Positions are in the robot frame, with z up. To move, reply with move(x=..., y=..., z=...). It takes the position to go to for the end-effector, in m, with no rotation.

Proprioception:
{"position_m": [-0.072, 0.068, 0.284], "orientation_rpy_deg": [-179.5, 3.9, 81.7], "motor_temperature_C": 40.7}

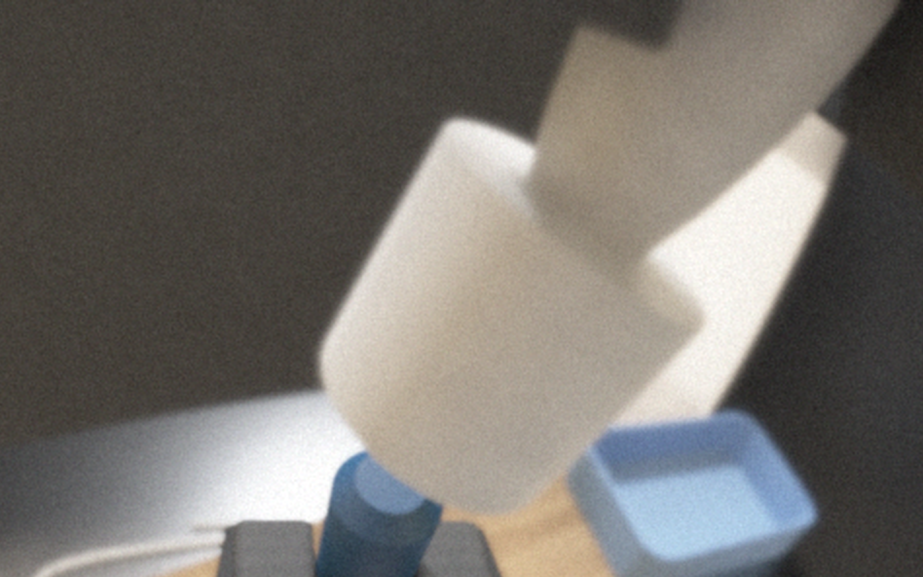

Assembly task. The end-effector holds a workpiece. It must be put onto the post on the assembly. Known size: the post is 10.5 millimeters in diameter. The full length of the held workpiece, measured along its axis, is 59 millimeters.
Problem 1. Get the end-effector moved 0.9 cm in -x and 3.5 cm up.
move(x=-0.081, y=0.068, z=0.319)
